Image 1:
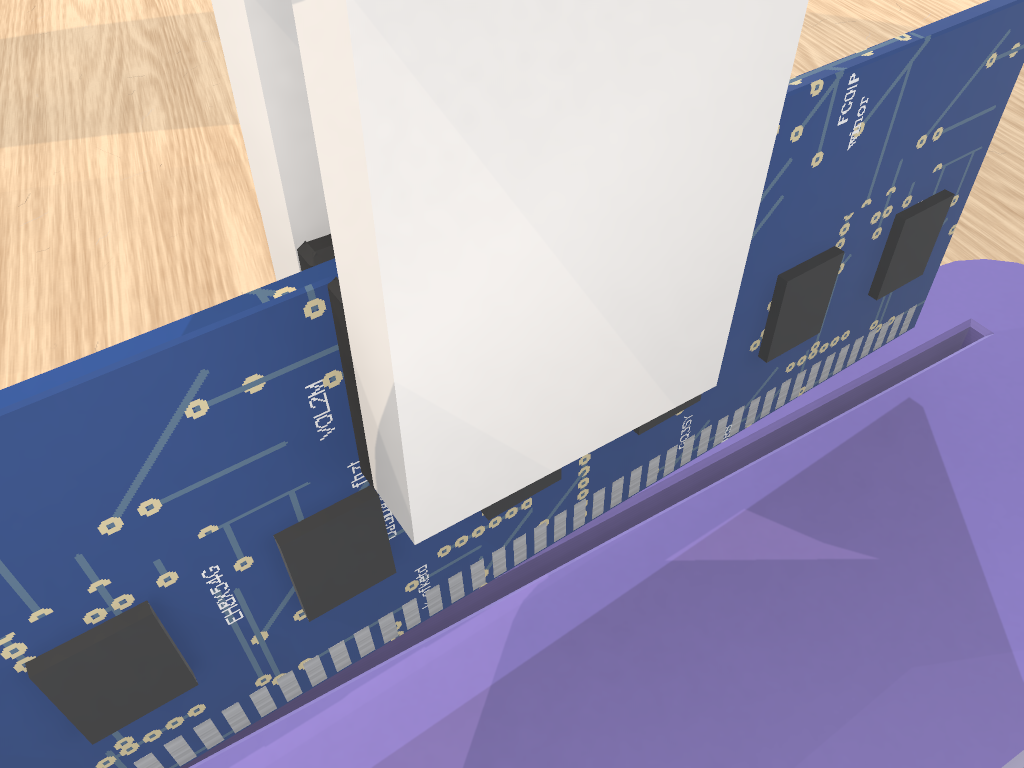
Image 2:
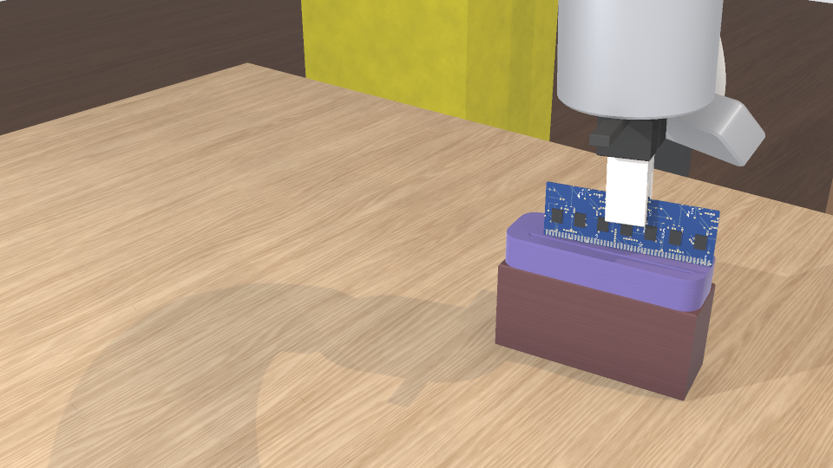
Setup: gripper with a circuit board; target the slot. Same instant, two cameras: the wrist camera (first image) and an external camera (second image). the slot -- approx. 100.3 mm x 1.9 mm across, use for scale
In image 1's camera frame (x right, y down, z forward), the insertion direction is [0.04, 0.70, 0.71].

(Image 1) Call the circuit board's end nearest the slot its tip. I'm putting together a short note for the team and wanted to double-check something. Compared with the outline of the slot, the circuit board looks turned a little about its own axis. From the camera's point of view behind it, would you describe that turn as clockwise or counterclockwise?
Counterclockwise
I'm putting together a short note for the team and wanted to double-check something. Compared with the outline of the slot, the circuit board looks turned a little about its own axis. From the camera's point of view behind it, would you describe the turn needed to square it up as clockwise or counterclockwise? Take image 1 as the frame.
Clockwise
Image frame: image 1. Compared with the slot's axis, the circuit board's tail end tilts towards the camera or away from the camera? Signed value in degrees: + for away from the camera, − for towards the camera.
0
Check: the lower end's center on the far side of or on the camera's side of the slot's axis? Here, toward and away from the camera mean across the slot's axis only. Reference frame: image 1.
camera's side
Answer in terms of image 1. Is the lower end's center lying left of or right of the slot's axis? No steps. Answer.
left
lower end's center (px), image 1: [515, 558]
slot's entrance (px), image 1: [605, 527]
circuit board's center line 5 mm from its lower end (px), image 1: [513, 522]
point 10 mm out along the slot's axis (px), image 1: [609, 457]
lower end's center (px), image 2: [624, 249]
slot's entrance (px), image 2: [607, 252]
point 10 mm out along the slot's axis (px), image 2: [609, 237]
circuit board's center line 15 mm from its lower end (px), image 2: [627, 226]
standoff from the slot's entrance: 0.42 cm
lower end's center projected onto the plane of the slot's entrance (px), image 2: [624, 255]
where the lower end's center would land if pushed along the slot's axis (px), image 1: [516, 584]
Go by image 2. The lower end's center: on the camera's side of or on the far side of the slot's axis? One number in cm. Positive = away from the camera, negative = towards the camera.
-0.19
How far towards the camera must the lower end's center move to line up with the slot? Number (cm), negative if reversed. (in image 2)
-0.19
